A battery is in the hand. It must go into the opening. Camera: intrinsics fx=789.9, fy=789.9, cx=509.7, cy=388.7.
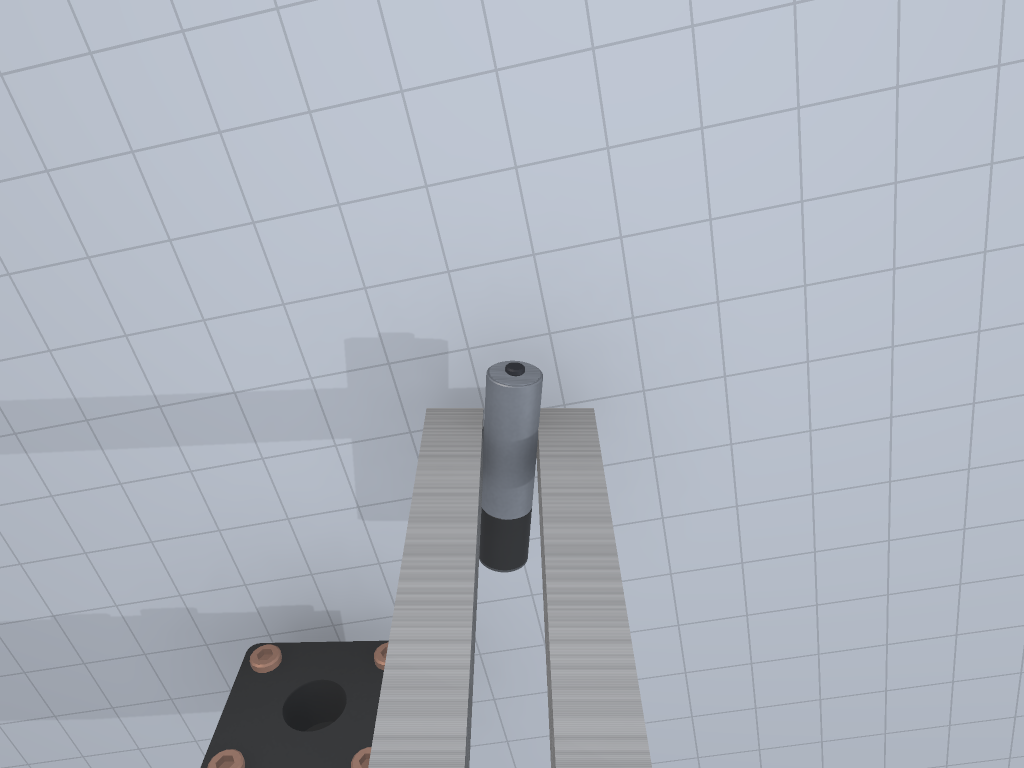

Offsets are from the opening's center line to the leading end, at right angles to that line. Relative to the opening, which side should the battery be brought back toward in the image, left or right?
Left

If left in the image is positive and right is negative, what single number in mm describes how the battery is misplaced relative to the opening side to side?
-42.9 mm

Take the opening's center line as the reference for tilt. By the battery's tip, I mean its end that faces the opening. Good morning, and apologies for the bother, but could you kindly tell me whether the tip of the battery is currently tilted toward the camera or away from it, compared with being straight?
Away

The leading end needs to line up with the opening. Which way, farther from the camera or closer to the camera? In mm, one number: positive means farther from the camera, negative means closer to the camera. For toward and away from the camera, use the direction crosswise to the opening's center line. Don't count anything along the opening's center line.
-5.8

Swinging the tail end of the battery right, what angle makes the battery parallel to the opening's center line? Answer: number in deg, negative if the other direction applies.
-5

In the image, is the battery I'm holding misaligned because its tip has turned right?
No
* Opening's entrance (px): (314, 704)
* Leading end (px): (503, 556)
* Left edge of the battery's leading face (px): (479, 559)
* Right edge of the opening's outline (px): (346, 698)
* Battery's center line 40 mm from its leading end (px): (513, 391)
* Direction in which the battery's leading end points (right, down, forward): [-0.05, 0.87, 0.48]
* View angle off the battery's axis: 49°
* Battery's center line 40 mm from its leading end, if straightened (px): (494, 389)
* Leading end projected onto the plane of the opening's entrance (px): (507, 648)
